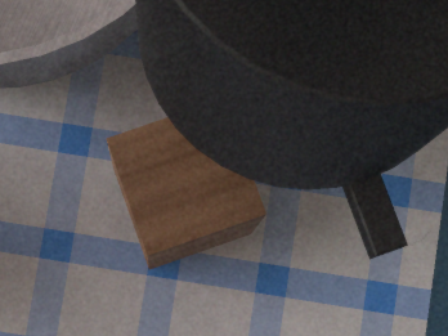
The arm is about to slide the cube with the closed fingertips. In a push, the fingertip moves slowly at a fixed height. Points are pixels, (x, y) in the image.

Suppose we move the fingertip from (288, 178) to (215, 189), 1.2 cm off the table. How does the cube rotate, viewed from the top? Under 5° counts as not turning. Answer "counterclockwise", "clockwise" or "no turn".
no turn
